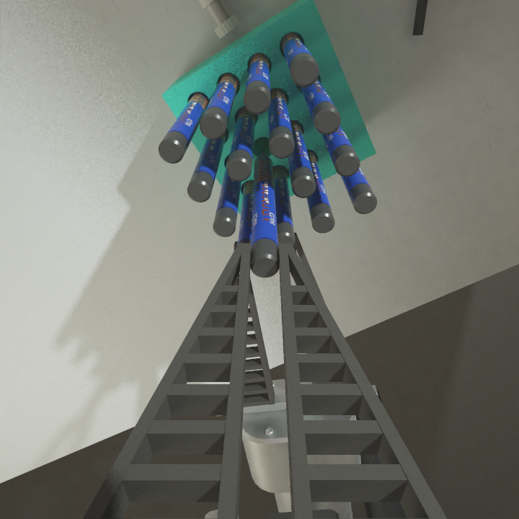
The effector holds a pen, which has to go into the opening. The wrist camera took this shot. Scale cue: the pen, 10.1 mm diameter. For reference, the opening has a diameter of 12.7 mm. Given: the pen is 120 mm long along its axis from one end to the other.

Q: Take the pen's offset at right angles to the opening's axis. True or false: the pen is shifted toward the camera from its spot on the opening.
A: False
